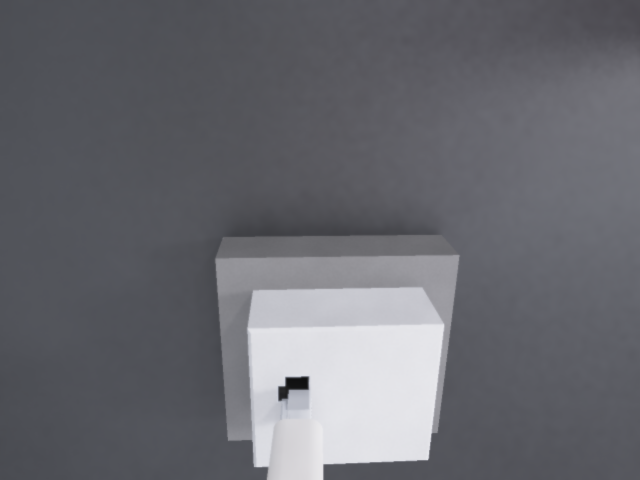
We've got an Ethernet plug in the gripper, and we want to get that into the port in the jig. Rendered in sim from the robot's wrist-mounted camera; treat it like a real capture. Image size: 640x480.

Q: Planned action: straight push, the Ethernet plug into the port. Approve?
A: No. Tilt the Ethernet plug's tail end 4° to the right, pivoting on its tip. Move the Ethernet plug 1 mm to the left and 3 mm toward the viewer. Then guide it straight in.

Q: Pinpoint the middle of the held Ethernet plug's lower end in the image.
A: (300, 405)

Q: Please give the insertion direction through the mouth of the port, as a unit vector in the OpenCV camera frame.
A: [-0.07, -0.35, 0.93]

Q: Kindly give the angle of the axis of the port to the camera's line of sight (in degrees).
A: 38°

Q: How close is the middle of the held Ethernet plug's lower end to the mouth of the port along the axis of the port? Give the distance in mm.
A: 2 mm

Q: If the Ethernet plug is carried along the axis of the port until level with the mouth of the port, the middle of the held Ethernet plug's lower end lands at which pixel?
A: (300, 401)

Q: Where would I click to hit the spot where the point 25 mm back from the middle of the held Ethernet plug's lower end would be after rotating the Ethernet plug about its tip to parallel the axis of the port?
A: (303, 471)
